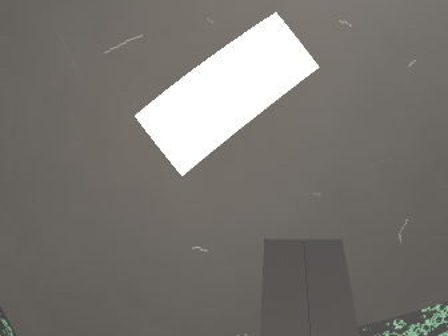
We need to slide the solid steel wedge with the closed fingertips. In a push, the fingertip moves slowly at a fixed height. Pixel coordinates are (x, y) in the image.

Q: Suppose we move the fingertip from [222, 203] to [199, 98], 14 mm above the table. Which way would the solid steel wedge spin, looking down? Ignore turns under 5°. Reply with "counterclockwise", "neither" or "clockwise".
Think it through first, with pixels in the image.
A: In the image, it goes mostly up.
The center of mass is at [214, 102].
The push's line passes left of the center of mass.
Pushing up, left of the center of mass, turns it clockwise.
Answer: clockwise
